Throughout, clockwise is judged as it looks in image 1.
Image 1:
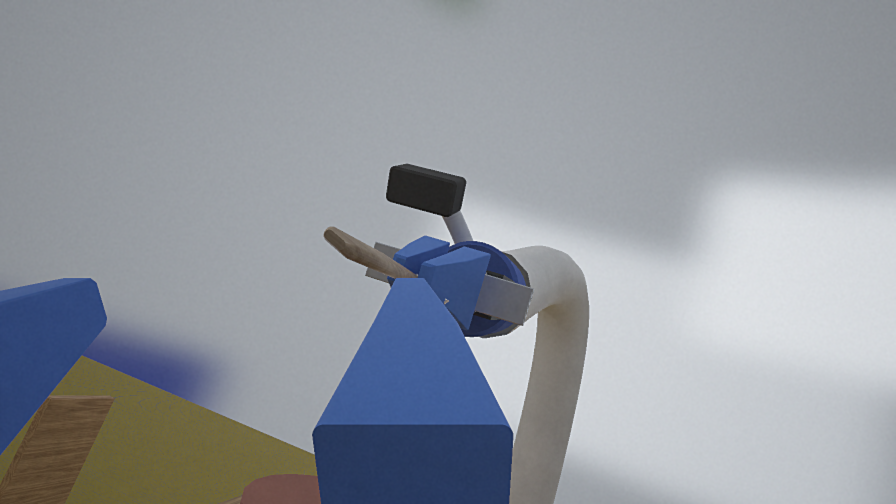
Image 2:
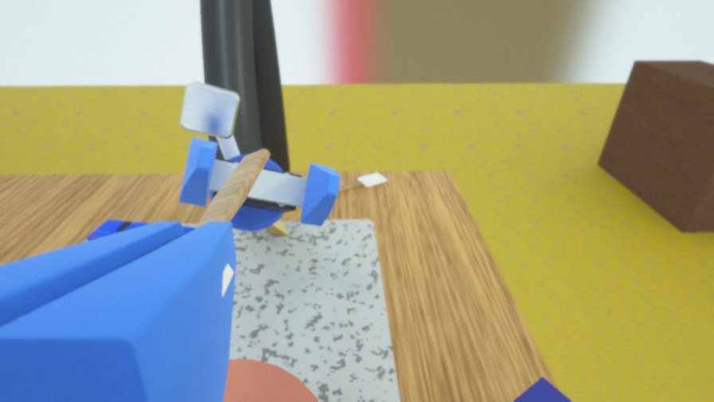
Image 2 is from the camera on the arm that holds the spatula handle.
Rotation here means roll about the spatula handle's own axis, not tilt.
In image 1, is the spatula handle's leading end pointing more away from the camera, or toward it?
toward
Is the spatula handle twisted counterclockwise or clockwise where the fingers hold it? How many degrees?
22 degrees clockwise
